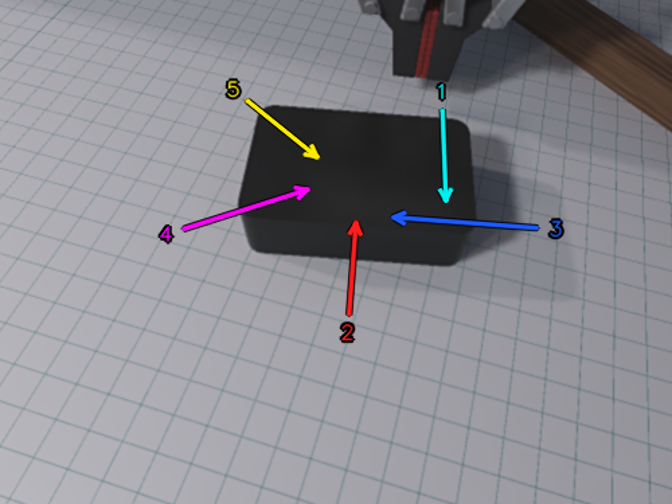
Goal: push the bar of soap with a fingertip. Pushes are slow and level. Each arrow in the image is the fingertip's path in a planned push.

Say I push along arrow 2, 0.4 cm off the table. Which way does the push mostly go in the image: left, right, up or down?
up

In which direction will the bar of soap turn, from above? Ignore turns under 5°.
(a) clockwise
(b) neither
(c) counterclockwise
b
